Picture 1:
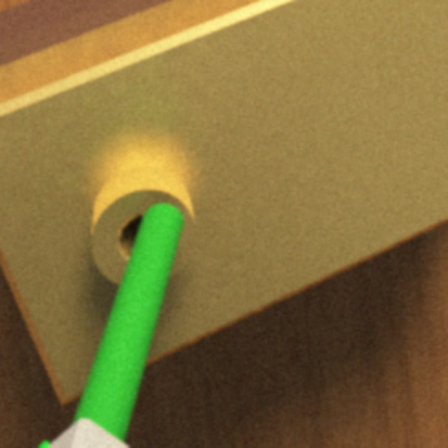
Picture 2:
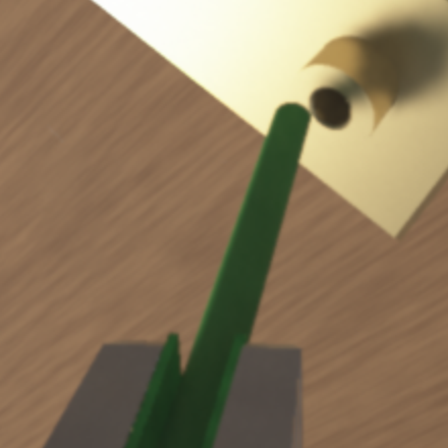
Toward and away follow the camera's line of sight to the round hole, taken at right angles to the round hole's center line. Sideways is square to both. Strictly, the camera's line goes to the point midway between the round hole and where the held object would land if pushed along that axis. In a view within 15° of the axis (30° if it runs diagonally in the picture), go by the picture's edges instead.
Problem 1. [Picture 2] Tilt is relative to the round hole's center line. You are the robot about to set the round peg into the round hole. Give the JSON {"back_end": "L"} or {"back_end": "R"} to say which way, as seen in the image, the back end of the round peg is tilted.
{"back_end": "R"}

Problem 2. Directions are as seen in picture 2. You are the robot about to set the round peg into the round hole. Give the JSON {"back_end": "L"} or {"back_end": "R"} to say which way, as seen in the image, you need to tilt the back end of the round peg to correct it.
{"back_end": "L"}

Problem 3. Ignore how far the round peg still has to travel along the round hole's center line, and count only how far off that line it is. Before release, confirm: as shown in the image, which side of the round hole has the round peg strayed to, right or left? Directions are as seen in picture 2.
Left

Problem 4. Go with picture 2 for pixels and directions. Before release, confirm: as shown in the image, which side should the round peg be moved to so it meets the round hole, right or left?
Right

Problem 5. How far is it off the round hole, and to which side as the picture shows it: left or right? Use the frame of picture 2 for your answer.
2.5 mm to the left

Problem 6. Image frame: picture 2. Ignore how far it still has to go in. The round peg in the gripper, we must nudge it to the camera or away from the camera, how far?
To the camera, 2.3 mm.
